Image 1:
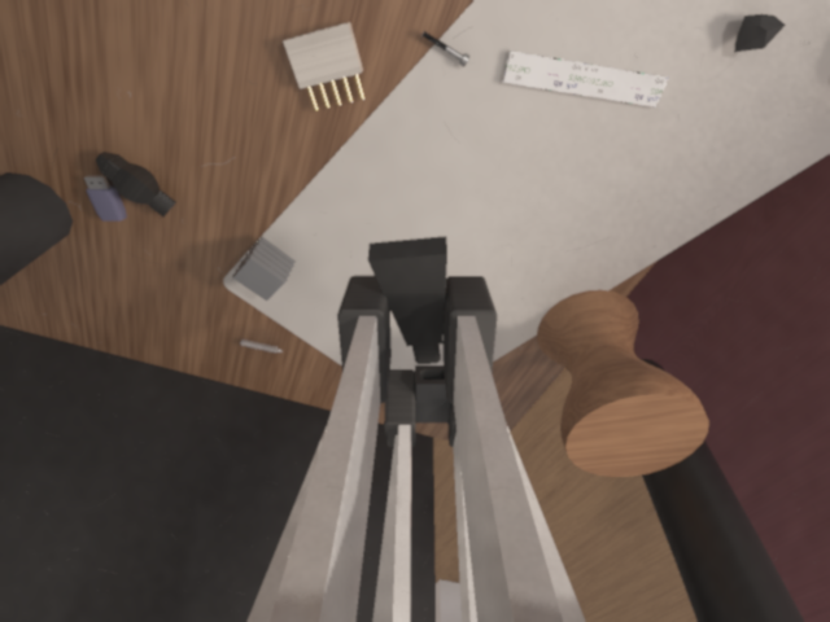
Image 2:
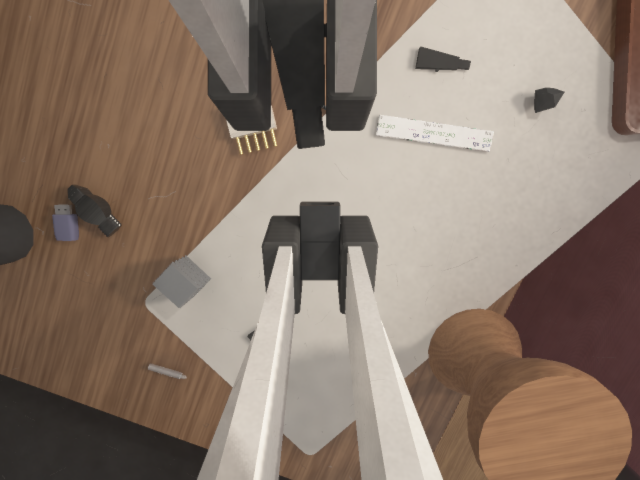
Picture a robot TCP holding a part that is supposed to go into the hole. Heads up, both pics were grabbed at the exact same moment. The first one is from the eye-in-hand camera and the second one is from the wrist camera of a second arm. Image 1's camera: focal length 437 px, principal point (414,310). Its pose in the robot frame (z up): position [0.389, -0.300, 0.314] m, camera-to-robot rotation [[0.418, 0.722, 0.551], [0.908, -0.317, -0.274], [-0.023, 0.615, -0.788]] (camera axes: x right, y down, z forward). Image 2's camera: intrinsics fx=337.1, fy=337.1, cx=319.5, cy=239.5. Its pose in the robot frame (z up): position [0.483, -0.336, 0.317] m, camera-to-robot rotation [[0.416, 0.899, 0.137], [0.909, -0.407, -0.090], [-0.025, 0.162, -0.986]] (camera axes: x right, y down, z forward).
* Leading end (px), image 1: (428,359)
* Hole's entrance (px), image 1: (433,374)
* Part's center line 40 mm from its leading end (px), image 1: (410,265)
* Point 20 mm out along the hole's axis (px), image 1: (435,333)
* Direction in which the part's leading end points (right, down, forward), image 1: [0.12, 0.61, 0.79]
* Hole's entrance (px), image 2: (319,203)
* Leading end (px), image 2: (311,146)
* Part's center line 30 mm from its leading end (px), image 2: (295,18)
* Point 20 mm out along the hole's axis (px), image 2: (319,135)
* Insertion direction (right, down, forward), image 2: [0.00, 0.96, 0.27]
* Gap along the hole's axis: 16.9 mm
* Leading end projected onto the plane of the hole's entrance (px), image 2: (311,208)
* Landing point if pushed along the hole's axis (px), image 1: (427,393)

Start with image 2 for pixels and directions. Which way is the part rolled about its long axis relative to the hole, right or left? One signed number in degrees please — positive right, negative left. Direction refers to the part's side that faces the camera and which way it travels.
0

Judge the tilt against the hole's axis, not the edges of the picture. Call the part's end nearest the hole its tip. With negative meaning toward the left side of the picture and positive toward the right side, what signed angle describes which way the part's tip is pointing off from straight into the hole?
+7°

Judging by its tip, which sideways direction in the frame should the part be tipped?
Left

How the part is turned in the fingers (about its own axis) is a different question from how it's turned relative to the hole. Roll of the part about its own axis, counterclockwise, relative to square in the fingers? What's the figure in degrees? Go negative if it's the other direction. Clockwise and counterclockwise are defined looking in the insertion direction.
0

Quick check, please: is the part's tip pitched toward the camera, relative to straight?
No

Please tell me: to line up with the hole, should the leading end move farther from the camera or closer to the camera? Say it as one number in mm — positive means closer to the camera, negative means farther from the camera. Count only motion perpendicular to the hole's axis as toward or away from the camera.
-7.5

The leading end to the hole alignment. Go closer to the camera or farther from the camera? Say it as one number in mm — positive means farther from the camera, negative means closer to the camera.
+7.5

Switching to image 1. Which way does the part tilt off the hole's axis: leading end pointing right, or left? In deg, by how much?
Right, 6 degrees

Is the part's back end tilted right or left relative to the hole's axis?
Left
